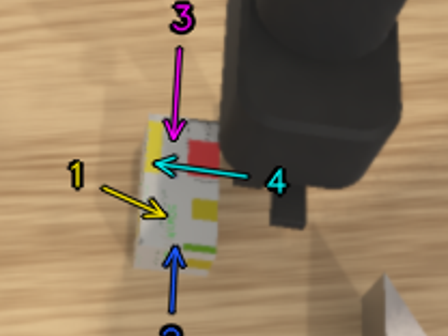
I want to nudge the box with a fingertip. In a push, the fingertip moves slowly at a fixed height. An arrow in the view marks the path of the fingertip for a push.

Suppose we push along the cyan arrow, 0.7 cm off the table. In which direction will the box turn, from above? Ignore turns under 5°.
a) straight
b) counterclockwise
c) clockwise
b
